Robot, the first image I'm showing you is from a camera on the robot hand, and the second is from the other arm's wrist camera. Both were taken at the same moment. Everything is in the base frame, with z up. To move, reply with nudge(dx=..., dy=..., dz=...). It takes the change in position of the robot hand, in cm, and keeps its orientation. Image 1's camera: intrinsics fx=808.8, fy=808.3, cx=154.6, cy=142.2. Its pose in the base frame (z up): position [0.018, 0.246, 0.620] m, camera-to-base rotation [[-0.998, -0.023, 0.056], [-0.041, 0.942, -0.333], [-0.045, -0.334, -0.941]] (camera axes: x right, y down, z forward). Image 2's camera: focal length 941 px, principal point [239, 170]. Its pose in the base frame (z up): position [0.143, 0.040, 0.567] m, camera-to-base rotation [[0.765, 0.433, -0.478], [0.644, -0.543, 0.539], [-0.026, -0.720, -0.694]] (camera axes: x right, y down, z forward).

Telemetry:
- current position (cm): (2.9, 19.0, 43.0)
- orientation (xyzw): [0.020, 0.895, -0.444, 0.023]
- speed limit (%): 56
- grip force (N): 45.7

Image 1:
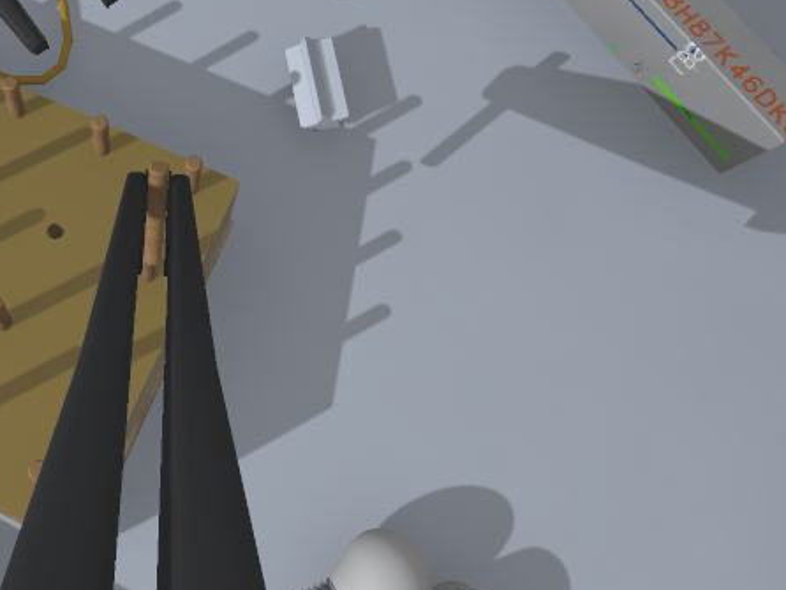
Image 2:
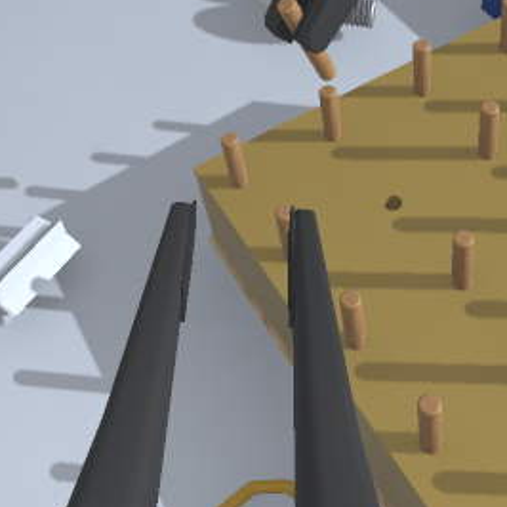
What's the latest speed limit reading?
56%
